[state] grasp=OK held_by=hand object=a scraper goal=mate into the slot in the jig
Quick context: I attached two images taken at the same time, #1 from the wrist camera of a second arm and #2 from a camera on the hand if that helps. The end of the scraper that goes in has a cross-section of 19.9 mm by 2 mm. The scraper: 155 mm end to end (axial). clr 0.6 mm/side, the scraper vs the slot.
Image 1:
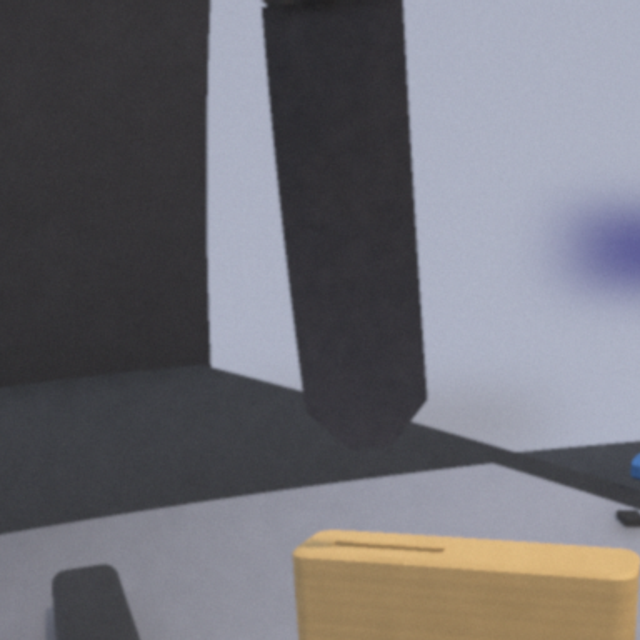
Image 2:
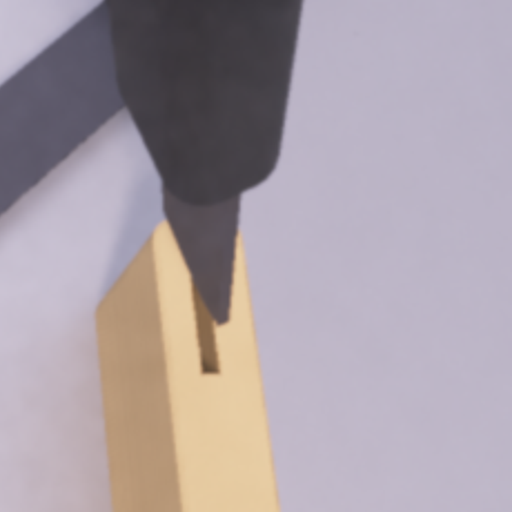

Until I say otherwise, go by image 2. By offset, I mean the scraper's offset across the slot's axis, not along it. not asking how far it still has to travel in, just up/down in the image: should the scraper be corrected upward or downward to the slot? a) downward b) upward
b
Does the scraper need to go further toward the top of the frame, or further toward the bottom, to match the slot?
Further toward the top
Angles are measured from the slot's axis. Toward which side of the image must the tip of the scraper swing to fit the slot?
Left
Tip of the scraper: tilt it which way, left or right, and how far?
15° to the left
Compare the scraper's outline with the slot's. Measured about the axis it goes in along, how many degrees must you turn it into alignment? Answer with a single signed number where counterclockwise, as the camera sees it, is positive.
-18 degrees
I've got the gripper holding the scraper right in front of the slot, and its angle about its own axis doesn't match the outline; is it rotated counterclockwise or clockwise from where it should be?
It's rotated 18° counterclockwise from where it should be.
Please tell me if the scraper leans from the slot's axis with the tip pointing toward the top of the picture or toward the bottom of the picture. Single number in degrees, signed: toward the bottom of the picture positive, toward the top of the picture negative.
-3
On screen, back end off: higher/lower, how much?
Lower, 3°
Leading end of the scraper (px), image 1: (371, 447)
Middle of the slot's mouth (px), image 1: (386, 546)
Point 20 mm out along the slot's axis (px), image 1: (383, 435)
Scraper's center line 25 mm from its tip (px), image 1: (356, 303)
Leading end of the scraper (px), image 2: (195, 279)
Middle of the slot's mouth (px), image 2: (203, 310)
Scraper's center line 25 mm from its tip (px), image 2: (196, 233)
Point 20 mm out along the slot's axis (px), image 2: (238, 275)
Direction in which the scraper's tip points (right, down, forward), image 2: [-0.01, 0.46, 0.89]
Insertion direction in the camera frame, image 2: [-0.27, 0.49, 0.83]
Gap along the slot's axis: 19.1 mm
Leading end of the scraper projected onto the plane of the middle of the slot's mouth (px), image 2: (164, 313)
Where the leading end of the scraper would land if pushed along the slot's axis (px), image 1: (374, 557)
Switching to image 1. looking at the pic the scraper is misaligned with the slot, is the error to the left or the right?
to the left
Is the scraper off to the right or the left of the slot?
It's off to the left.
